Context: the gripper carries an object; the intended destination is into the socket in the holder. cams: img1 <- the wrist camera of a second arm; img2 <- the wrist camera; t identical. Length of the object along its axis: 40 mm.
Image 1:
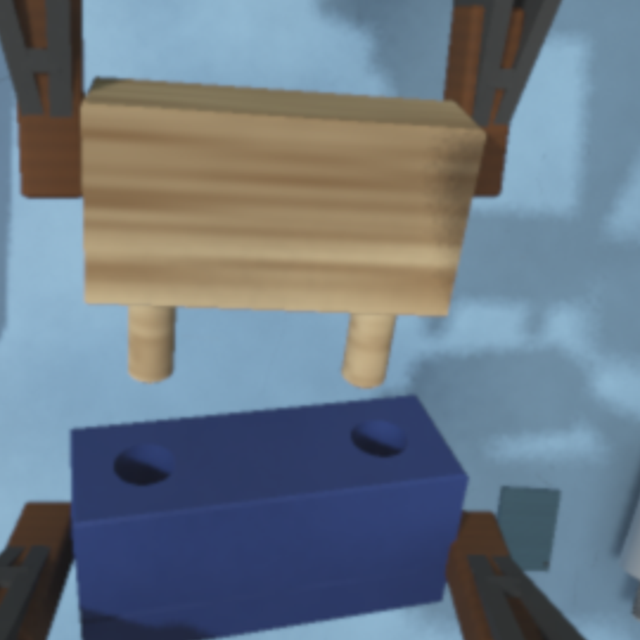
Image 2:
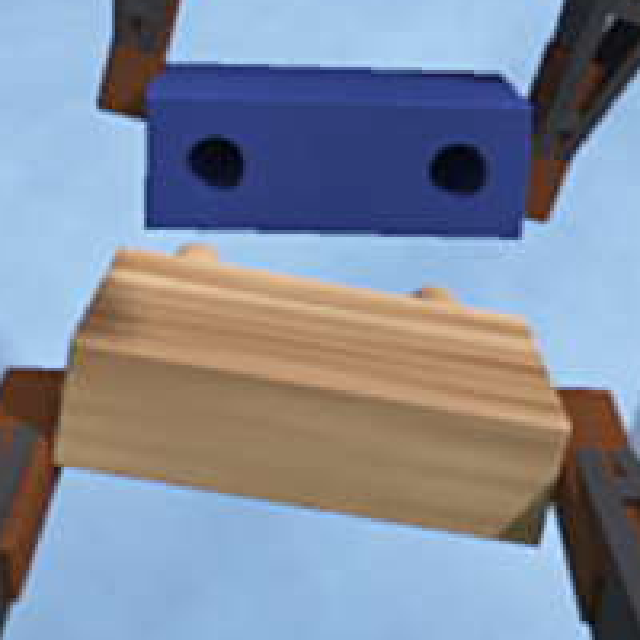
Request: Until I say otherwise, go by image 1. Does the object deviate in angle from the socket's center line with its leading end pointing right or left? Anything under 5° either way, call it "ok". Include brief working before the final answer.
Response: Leading end at (258, 375)
30 mm back along its center line: (277, 181)
If it were straight, that would be at (269, 181)
The difference has a component of 8.0 px right
At about 7.79 px/mm, that's 8.0 / 7.79 = 1.0 mm
Its tail end leans asin(1.0 / 30) = 2° that way, so its leading end points left
=> ok
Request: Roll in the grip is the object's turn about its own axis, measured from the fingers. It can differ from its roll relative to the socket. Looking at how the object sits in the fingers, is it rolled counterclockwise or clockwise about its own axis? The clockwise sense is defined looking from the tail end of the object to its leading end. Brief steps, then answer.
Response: Across its leading end, its midline runs from (128, 372) to (383, 378)
Square in the fingers, that would run from (128, 383) to (378, 368)
So it's rolled about 8° clockwise
=> clockwise
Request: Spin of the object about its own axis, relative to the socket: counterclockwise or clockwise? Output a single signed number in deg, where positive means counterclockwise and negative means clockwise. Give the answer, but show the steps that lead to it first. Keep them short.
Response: Across its leading end, its midline runs from (128, 372) to (383, 378)
Matched to the socket, that would run from (128, 383) to (378, 368)
So it's rolled about 8° clockwise
=> -8
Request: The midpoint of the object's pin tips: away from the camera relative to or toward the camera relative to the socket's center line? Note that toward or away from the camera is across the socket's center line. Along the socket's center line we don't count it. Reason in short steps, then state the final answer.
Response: Image 1: leading end at (258, 375), socket at (266, 450)
Image 2: leading end at (314, 286), socket at (337, 168)
Let g be the gap along the axis, d the offset away from image 1's camera, and s the offset to the right in image 1
s ≈ -1.6 mm
In image 1 it looks 10.6 mm out along the axis: 0.77 g + 0.64 d + 0.01 s = 10.6
In image 2 it looks 14.6 mm out along the axis: 0.27 g + 0.87 d - 0.41 s = 14.6
Solving: g = 0.6 mm, d = 15.8 mm
=> away
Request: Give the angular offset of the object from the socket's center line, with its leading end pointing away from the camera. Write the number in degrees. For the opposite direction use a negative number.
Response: -1
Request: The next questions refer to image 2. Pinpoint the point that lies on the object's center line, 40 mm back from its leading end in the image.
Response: (309, 445)
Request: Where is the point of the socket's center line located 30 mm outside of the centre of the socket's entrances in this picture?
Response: (349, 249)
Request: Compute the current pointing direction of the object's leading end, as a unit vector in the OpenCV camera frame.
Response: [0.01, -0.21, 0.98]
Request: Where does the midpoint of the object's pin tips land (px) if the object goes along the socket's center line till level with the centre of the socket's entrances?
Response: (314, 283)
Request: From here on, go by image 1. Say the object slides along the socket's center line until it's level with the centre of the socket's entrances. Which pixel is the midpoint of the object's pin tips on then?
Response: (258, 379)
